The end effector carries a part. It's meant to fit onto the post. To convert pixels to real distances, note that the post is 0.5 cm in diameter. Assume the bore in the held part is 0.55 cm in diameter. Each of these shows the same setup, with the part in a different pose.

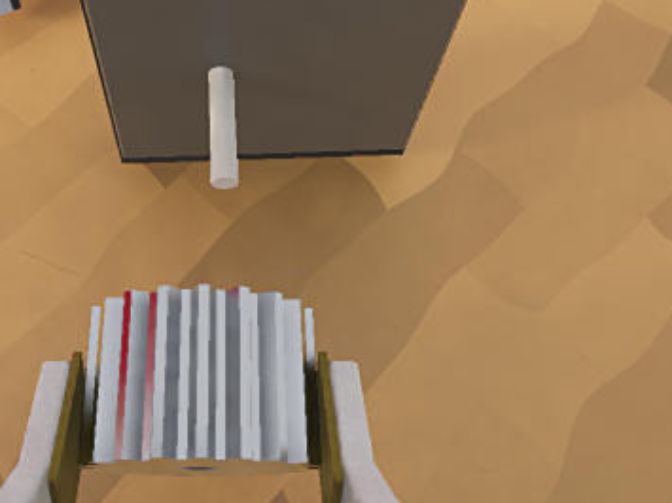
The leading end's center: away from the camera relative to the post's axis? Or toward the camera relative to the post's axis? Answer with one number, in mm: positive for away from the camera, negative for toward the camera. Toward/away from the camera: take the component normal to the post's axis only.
-5.5

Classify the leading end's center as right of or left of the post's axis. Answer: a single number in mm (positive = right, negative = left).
-4.6

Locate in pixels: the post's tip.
(224, 183)

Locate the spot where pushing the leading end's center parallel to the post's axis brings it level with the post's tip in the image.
(199, 171)

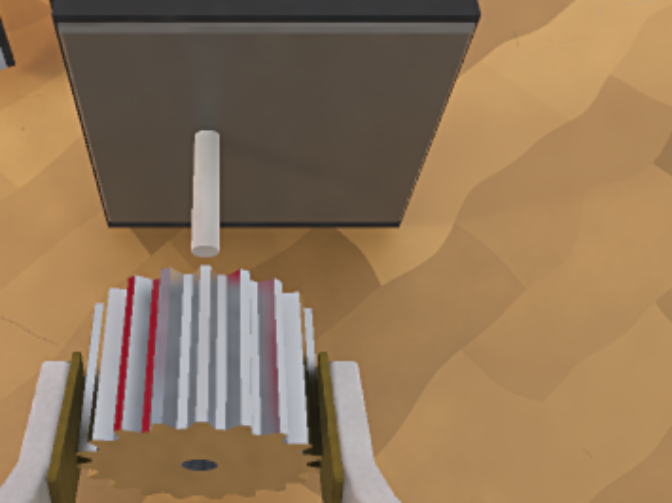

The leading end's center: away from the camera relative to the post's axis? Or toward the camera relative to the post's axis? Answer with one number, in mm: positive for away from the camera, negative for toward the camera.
-2.9

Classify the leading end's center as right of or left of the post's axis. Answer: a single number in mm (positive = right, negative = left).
-0.1

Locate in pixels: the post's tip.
(205, 251)

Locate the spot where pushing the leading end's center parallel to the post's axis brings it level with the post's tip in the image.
(204, 244)
